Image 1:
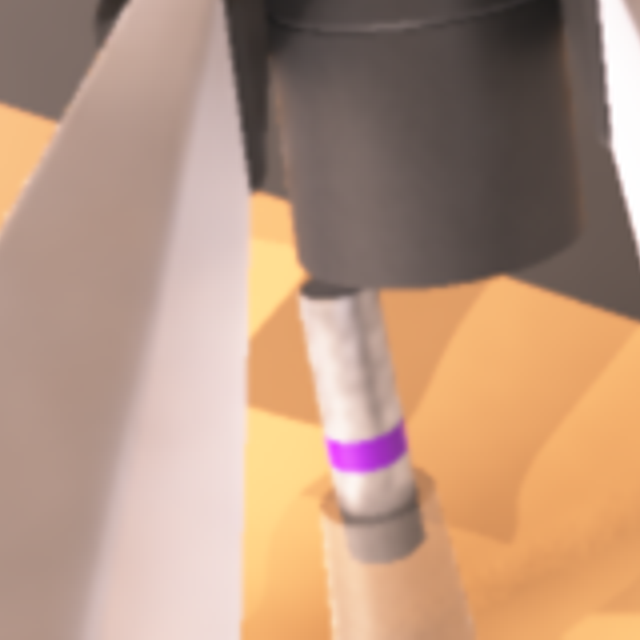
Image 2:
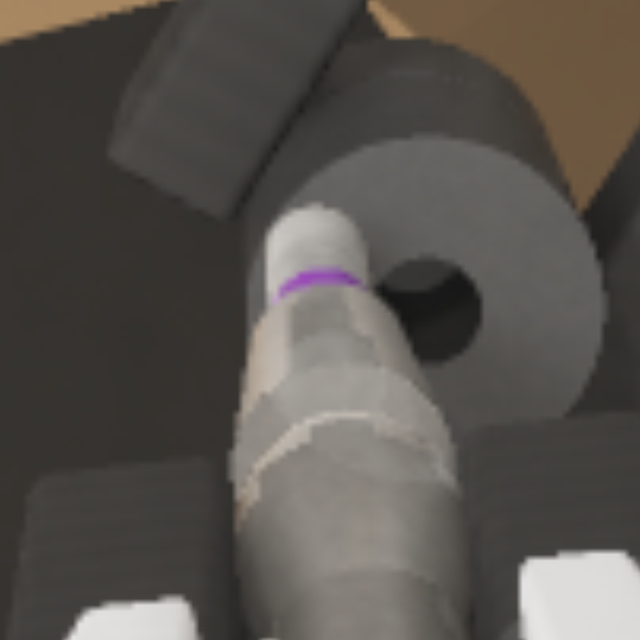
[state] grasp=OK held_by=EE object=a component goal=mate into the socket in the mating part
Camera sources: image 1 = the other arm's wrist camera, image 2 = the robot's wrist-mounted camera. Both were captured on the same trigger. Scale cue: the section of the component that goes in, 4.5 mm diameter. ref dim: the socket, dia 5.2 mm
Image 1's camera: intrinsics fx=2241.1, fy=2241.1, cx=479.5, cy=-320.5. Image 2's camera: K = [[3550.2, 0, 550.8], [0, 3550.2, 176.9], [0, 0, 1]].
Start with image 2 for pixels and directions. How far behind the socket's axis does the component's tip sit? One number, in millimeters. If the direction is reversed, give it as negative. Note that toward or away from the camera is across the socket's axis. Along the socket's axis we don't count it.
-4.0
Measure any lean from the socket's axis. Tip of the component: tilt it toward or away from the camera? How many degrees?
Away, 5°
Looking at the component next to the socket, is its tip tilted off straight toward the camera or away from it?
Its tip is tilted off toward the camera.
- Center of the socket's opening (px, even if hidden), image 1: (441, 236)
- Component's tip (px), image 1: (336, 283)
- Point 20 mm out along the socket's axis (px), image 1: (481, 575)
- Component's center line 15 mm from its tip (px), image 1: (383, 527)
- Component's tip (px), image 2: (314, 252)
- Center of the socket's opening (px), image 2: (426, 311)
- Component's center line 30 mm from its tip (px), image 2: (350, 522)
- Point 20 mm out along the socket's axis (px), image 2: (453, 443)
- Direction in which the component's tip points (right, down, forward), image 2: [-0.11, -0.31, 0.94]
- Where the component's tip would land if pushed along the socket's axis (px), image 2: (313, 242)
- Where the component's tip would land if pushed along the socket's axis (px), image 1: (333, 252)
